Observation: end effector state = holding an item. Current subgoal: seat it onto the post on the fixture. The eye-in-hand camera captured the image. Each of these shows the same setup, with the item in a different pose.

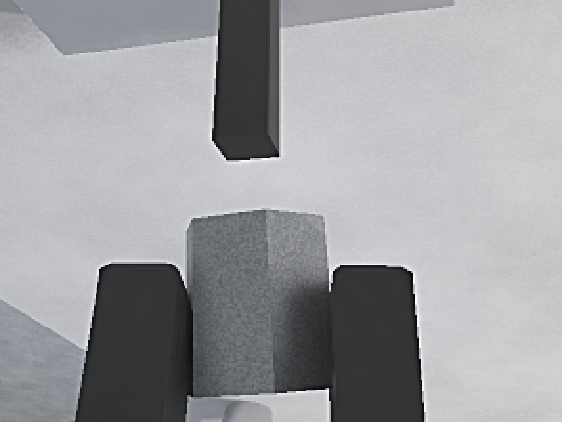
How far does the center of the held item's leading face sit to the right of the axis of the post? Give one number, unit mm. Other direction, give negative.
1.3

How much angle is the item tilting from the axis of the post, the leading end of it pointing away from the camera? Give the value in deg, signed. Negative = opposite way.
-9

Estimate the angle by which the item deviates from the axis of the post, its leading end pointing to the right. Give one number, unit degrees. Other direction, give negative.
-4

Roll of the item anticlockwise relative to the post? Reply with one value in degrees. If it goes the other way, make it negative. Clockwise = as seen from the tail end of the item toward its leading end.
-23

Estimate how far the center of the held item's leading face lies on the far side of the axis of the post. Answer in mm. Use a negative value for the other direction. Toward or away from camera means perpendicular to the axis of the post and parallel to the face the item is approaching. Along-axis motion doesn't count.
1.7

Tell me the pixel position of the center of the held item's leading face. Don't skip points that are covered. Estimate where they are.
(252, 223)

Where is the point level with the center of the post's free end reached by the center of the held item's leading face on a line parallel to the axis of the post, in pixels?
(254, 152)

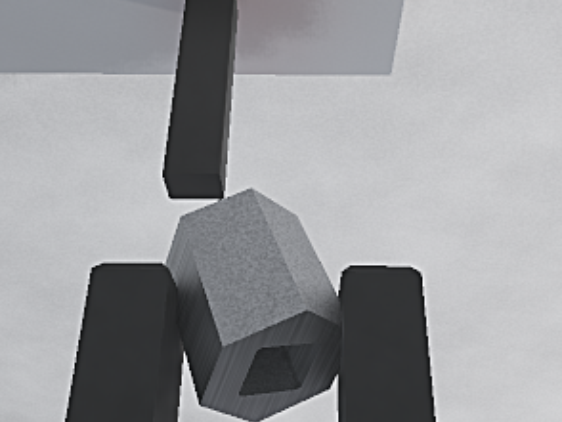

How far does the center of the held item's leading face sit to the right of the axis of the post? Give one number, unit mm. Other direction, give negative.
6.7

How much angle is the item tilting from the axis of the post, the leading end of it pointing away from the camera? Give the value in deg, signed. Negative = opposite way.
22

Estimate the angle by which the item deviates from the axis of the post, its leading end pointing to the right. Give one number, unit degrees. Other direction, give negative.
-18

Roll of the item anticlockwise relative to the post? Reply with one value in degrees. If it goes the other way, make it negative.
-23

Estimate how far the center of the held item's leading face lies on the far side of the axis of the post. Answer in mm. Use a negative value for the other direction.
3.1

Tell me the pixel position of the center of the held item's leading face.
(230, 241)

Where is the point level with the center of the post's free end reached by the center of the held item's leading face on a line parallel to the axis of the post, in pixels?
(233, 198)

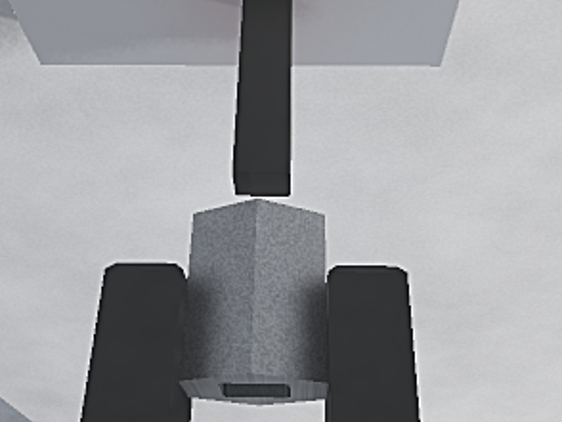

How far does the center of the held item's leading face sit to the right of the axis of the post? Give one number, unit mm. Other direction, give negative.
0.0

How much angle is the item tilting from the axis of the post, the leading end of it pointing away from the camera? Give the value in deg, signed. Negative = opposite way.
0

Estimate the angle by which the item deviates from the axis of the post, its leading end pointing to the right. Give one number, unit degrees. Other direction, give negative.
0

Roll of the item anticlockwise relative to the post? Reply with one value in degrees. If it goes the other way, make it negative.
0

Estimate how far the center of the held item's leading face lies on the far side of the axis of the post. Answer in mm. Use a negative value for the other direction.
0.0

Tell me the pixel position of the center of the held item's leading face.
(260, 227)

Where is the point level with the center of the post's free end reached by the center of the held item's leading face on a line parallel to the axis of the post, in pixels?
(262, 184)

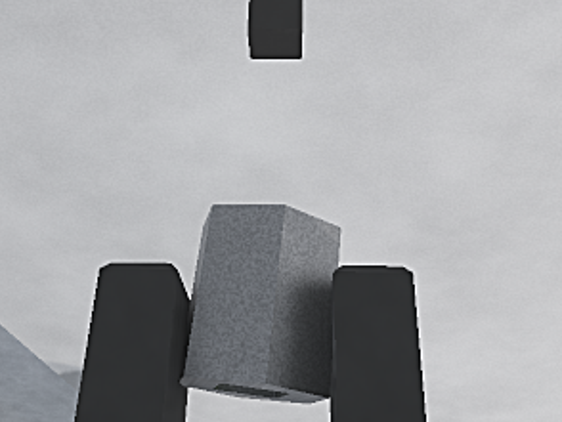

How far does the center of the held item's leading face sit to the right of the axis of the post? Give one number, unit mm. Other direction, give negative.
-0.1

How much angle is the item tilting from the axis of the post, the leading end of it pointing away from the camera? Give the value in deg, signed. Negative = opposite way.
-4

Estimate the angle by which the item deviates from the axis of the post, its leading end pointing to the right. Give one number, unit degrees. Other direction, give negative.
5

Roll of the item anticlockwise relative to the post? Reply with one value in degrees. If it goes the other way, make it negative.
-13

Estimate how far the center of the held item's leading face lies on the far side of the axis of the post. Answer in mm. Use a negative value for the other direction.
7.2

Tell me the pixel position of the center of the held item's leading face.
(269, 225)

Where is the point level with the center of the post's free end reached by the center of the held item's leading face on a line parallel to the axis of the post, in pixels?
(274, 66)

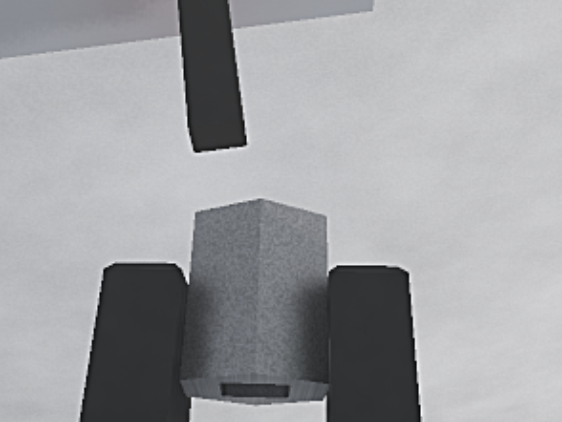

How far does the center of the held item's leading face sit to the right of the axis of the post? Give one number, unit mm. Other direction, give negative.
5.2

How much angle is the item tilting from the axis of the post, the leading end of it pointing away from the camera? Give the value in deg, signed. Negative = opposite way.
1

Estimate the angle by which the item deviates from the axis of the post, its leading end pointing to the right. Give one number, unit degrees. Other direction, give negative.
9

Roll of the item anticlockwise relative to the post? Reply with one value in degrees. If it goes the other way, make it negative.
-3

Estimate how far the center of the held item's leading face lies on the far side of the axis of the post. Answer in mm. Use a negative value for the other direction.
1.6

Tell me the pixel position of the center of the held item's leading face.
(260, 227)

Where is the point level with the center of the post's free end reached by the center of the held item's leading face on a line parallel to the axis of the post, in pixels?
(248, 137)

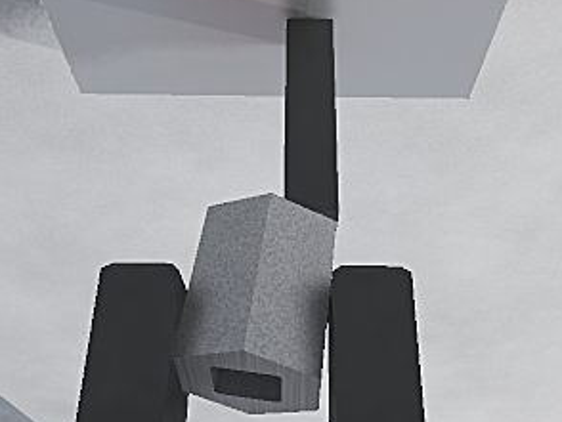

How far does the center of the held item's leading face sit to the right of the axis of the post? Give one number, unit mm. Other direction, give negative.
-6.4

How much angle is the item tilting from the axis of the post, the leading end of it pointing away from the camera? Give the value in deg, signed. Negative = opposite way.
10

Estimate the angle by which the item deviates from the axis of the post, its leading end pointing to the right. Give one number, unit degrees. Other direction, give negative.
7

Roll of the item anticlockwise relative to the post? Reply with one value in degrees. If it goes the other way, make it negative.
1

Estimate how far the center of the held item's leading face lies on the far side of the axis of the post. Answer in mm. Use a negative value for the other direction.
-7.4

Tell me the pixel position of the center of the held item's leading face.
(272, 232)

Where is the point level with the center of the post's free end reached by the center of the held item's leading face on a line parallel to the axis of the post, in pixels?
(273, 203)

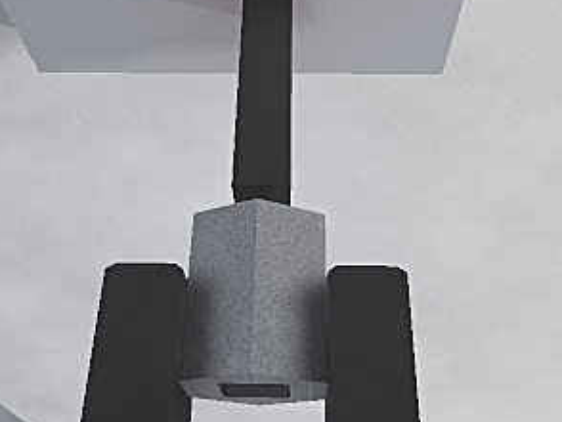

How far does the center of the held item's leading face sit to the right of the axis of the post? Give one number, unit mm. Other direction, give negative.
0.0

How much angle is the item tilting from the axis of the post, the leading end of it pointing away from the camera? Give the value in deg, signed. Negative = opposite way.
0

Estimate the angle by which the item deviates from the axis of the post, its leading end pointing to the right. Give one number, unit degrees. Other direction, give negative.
0

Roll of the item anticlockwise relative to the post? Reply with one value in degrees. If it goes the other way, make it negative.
0

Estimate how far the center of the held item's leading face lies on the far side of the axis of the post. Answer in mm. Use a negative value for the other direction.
0.0

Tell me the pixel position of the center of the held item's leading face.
(260, 227)

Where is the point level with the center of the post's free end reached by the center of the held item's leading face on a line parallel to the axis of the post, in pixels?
(261, 196)
